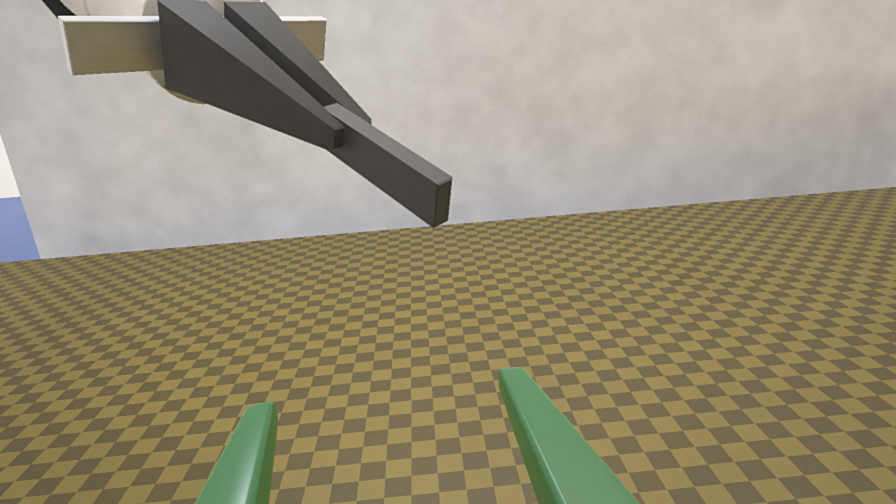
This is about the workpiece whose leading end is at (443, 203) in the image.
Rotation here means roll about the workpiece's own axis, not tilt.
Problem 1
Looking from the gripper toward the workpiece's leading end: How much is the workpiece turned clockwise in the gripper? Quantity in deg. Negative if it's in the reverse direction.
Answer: 9
